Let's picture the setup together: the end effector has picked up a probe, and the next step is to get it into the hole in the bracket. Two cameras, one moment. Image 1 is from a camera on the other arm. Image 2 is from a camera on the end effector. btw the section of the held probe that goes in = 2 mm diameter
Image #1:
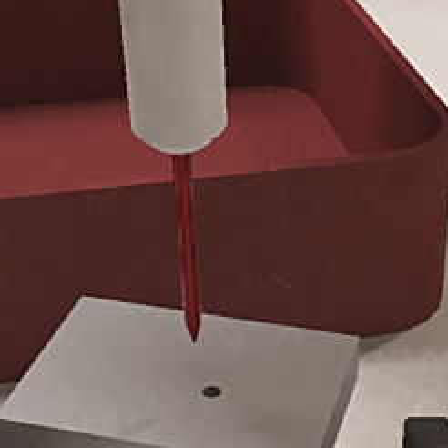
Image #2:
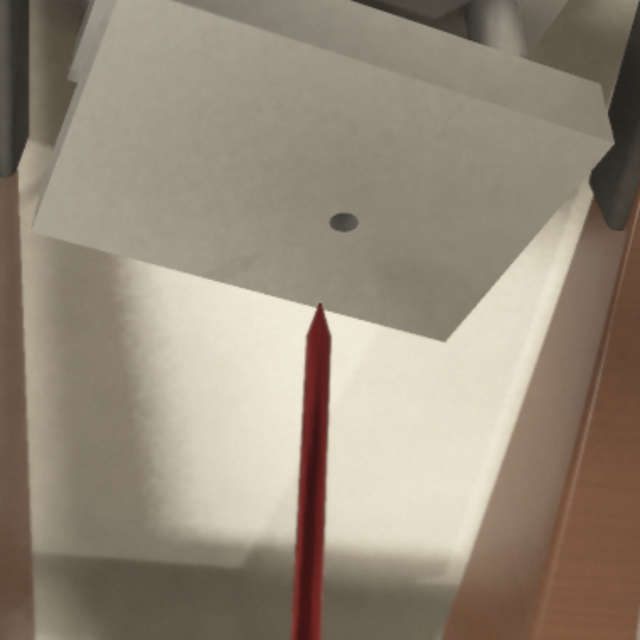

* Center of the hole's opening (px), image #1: (211, 391)
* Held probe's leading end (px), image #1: (194, 342)
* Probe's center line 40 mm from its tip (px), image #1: (173, 35)
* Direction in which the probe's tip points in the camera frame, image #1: [0.03, 0.79, 0.61]
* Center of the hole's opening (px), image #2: (343, 222)
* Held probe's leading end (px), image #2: (320, 304)
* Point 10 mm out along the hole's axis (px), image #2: (345, 319)
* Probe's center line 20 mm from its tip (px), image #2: (309, 552)
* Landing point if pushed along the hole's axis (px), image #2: (320, 226)
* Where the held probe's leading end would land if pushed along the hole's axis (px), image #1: (196, 395)
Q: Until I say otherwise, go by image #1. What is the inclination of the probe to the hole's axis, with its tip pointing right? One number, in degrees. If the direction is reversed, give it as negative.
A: 1
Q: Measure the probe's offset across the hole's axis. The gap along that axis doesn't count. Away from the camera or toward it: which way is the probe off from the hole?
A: toward
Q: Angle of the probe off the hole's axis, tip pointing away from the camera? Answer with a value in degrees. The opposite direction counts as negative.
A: 5
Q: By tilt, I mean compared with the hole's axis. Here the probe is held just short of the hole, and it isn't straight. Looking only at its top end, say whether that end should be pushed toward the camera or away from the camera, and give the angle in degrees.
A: Away from the camera, 5°
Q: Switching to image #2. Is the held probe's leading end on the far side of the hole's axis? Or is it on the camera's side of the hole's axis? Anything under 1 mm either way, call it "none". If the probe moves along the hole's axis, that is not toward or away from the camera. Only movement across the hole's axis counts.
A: none
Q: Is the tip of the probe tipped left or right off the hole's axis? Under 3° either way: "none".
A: none
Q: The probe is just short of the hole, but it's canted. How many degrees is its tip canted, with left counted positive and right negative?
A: -2°
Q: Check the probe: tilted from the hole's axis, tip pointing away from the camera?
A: No
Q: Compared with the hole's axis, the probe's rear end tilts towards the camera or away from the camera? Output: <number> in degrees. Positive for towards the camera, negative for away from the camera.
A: -4
